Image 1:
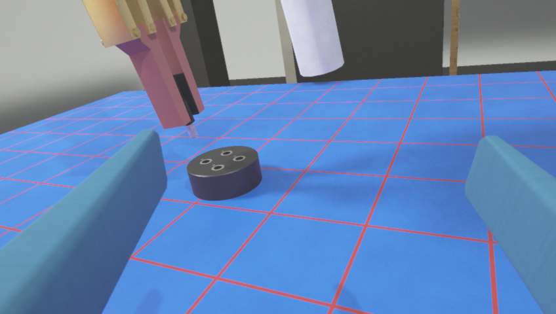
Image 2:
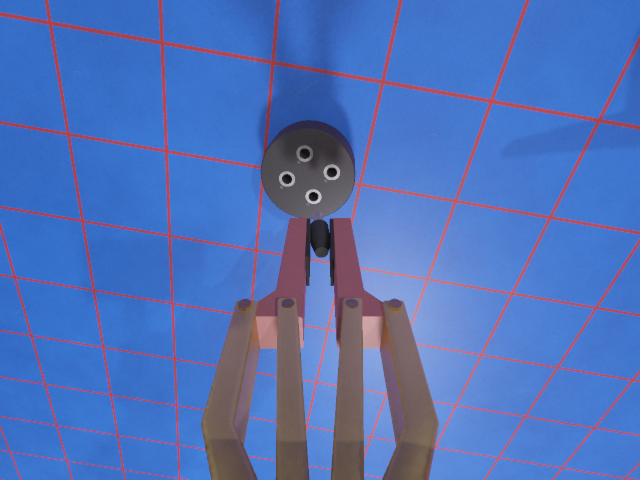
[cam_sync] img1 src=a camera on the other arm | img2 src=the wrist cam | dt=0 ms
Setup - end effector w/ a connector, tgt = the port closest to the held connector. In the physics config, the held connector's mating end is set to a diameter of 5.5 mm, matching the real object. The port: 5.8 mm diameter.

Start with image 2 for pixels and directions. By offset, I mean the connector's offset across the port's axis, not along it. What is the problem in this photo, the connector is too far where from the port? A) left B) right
B
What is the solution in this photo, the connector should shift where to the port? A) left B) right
A
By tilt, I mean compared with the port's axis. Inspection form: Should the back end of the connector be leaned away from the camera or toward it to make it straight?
The back end should be leaned 4.9° toward the camera.
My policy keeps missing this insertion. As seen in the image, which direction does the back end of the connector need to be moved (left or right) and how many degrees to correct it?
Left, 8.3 degrees
